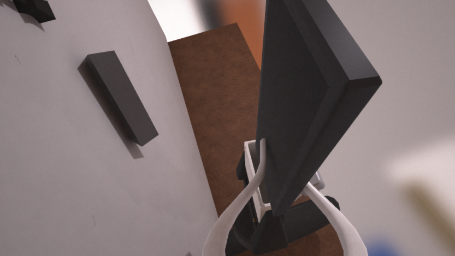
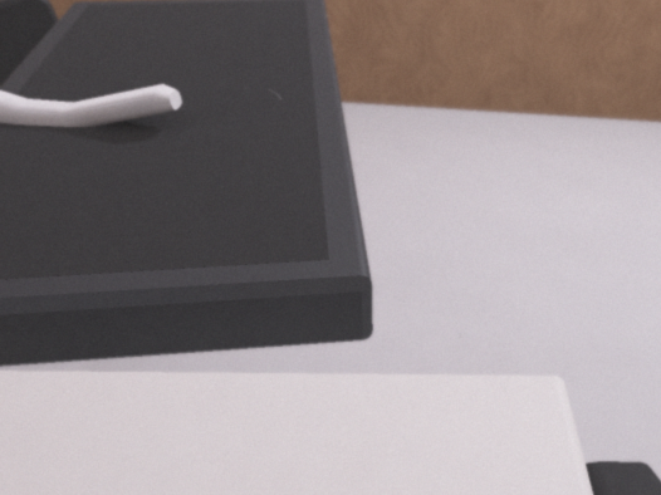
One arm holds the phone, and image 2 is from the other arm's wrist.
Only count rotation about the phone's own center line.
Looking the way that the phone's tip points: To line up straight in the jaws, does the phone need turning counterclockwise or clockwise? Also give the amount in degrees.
13 degrees clockwise
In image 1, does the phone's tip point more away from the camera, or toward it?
Away
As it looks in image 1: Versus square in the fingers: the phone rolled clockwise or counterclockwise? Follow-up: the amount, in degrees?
13 degrees counterclockwise
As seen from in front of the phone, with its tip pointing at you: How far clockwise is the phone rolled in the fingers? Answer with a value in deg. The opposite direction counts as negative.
13
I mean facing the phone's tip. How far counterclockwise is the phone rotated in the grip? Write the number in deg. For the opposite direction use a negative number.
-13
